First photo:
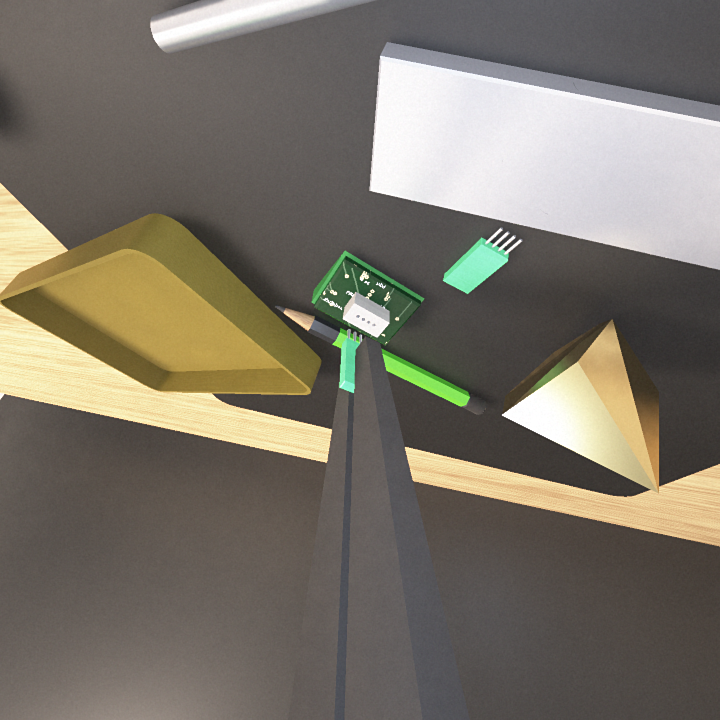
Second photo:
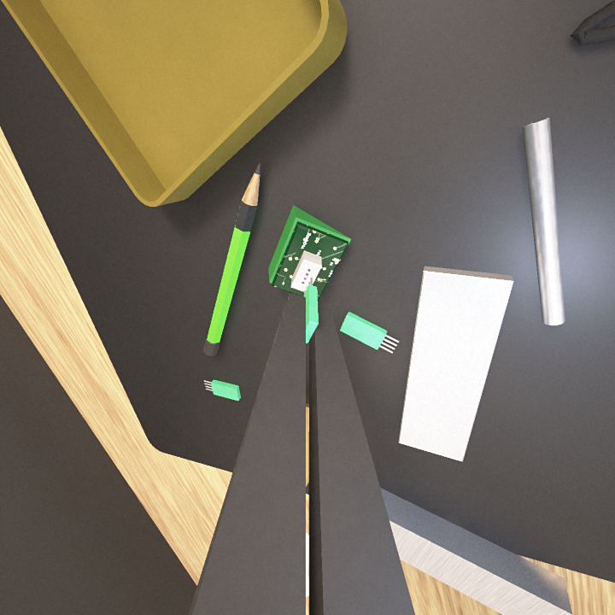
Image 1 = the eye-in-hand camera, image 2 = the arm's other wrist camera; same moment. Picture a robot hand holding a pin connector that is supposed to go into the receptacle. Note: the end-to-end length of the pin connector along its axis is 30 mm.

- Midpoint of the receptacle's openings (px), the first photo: [366, 321]
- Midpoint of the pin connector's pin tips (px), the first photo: [357, 334]
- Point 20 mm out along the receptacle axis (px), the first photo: [363, 352]
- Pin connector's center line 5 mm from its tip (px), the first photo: [357, 342]
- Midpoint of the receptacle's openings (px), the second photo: [305, 276]
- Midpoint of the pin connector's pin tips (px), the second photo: [308, 284]
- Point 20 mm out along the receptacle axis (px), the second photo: [305, 301]
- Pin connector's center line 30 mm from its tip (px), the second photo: [308, 332]
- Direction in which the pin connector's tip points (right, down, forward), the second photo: [0.00, -0.65, 0.76]
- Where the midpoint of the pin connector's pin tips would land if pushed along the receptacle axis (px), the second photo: [308, 271]
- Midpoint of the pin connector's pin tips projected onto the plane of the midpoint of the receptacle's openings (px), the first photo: [359, 317]
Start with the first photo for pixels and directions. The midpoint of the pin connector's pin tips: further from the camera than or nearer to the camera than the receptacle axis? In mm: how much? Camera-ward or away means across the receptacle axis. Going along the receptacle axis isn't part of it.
Nearer, 1 mm
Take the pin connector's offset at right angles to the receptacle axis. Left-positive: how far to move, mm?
-3 mm
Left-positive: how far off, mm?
3 mm
